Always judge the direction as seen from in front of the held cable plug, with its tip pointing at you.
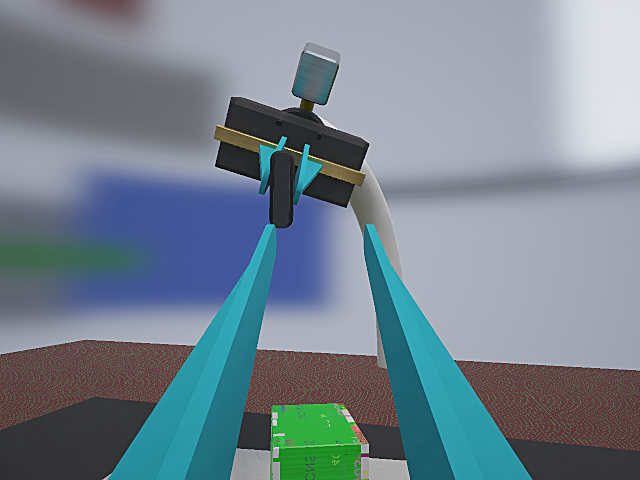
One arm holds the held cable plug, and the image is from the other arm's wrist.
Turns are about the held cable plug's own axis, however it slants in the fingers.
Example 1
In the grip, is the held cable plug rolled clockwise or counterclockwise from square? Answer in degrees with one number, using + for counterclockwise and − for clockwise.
16
